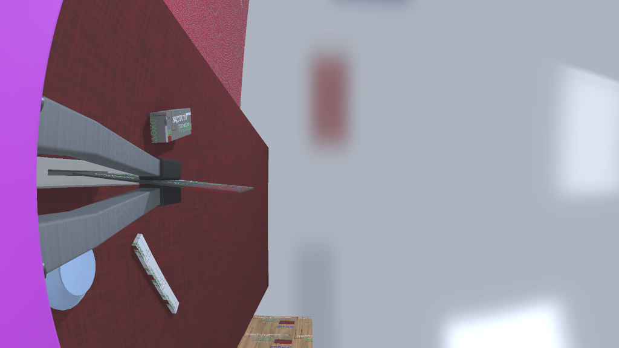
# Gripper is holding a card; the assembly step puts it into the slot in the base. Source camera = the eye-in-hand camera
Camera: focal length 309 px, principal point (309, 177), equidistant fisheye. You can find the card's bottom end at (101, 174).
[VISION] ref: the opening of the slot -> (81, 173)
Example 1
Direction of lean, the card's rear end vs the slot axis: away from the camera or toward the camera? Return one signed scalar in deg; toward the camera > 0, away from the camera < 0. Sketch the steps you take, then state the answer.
Tip at (101, 174)
50 mm back along its center line: (179, 182)
If it were straight, that would be at (177, 173)
The difference has a component of 2.5 px away from the camera
At about 0.79 px/mm, that's 2.5 / 0.79 = 3.2 mm
Its rear end leans asin(3.2 / 50) = 4° that way, so its tip points toward the camera
So: -4

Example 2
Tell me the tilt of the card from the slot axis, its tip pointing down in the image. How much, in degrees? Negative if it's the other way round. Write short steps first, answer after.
Tip at (101, 174)
50 mm back along its center line: (179, 182)
If it were straight, that would be at (177, 173)
The difference has a component of 9.4 px down in the image
At about 1.97 px/mm, that's 9.4 / 1.97 = 4.8 mm
Its rear end leans asin(4.8 / 50) = 6° that way, so its tip points up in the image
So: -6
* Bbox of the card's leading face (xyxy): [73, 172, 123, 175]
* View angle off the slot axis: 48 degrees
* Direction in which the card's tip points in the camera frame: [-0.99, -0.09, -0.06]
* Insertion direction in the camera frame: [-1.00, 0.00, 0.00]
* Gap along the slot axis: 16.4 mm
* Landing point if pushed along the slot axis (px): (81, 174)
